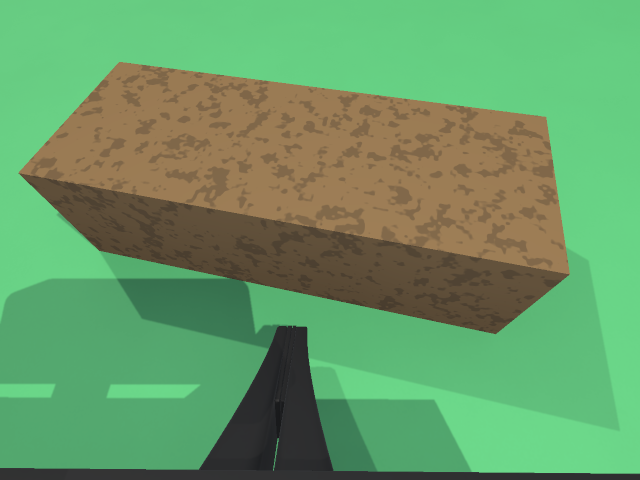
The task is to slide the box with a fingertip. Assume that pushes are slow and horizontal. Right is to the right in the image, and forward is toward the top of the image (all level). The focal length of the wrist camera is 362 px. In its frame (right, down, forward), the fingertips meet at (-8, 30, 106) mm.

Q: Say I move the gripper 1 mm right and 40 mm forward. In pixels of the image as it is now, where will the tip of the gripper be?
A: (299, 228)

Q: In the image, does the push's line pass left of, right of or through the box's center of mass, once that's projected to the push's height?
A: Through it

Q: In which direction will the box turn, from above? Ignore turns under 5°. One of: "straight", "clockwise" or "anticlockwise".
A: straight
